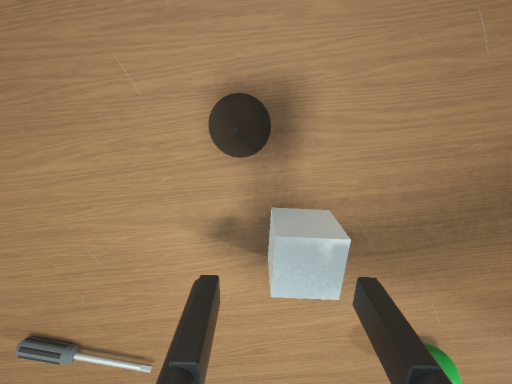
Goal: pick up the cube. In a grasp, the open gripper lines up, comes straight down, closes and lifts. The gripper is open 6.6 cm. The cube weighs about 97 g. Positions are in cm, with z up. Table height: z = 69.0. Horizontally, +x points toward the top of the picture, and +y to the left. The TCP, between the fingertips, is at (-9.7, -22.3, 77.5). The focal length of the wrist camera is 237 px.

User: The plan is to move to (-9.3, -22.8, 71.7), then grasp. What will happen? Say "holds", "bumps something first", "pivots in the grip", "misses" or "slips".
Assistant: bumps something first

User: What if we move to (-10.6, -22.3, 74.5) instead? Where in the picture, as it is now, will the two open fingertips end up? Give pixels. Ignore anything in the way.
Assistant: (227, 265) and (333, 267)

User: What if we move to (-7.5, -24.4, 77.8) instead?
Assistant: (262, 254) and (409, 256)
